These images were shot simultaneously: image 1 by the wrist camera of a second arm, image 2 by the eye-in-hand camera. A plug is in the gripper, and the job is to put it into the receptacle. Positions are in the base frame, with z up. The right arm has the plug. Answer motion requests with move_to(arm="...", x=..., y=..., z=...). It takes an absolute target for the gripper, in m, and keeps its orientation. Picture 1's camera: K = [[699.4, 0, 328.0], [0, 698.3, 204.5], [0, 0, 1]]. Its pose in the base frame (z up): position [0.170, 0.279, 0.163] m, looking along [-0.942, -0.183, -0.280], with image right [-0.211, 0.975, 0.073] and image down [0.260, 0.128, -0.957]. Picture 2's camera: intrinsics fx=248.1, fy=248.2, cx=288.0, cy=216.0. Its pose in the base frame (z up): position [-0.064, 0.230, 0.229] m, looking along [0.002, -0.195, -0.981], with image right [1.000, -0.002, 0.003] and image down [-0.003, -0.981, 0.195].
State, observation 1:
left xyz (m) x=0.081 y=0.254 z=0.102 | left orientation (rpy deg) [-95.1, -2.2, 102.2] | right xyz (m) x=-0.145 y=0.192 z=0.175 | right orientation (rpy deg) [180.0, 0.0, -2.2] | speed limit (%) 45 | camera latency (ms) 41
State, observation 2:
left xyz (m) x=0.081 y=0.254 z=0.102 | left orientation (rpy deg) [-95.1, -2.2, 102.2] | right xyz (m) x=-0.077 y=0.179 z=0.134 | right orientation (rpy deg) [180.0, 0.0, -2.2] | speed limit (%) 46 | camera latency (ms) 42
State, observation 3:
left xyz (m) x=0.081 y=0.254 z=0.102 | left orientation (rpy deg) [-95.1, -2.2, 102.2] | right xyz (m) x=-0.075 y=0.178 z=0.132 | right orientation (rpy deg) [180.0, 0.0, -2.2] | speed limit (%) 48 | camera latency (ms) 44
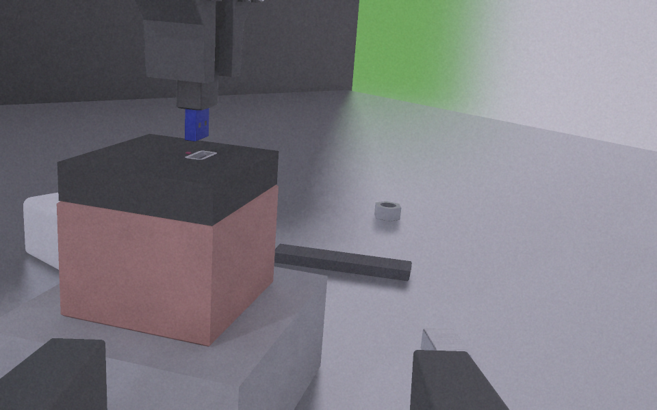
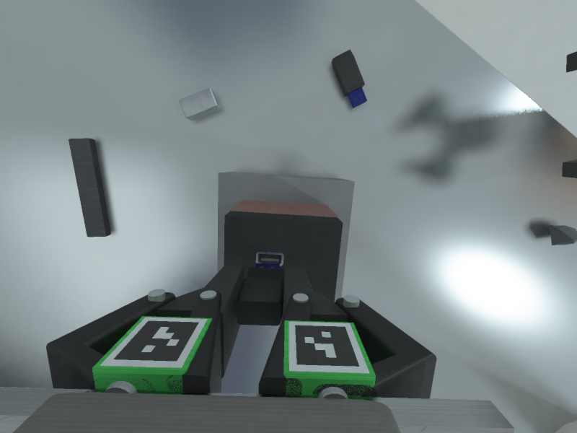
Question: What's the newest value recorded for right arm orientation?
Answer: [180.0, 0.0, -2.2]

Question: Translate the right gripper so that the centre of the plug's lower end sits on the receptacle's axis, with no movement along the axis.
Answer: move_to(arm="right", x=-0.074, y=0.180, z=0.132)

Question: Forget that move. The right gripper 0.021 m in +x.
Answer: move_to(arm="right", x=-0.054, y=0.178, z=0.132)

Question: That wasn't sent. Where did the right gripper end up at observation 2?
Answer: x=-0.077 y=0.179 z=0.134
